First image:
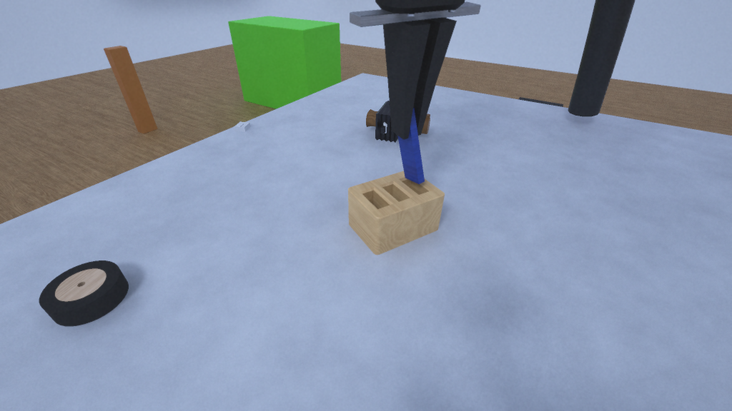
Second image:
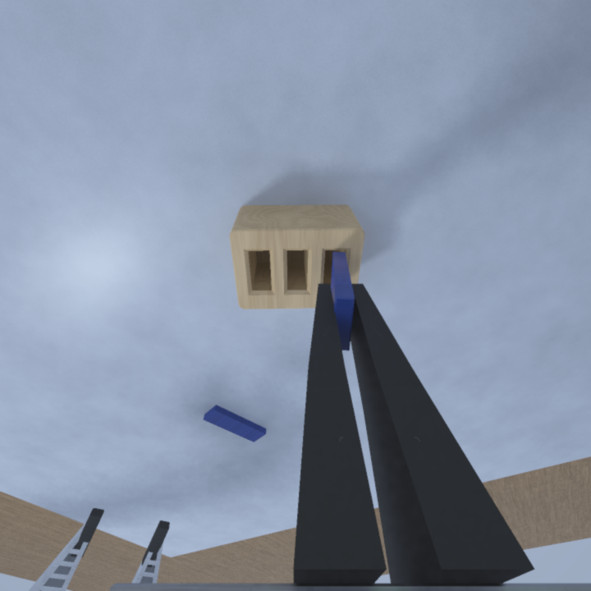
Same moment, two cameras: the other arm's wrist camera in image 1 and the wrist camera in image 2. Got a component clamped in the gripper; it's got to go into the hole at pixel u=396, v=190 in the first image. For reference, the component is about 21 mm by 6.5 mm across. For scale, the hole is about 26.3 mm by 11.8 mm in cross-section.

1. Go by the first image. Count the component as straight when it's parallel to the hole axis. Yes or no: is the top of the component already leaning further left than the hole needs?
yes
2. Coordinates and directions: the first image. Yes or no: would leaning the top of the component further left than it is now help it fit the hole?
no
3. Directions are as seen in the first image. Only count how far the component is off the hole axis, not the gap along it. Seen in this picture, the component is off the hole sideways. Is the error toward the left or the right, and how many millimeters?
Toward the right, 15.5 mm
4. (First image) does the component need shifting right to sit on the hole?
no
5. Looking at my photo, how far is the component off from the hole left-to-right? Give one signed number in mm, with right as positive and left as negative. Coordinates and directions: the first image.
+15.5 mm
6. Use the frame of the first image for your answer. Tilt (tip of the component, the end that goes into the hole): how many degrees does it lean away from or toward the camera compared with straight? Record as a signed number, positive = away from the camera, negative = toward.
-4.8°
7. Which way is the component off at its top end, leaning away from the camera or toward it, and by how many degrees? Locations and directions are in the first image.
Away from the camera, 4.8°
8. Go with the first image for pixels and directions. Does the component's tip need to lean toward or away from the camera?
It needs to lean away from the camera.
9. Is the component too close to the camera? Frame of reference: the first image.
No.
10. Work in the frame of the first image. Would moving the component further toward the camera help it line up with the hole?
Yes
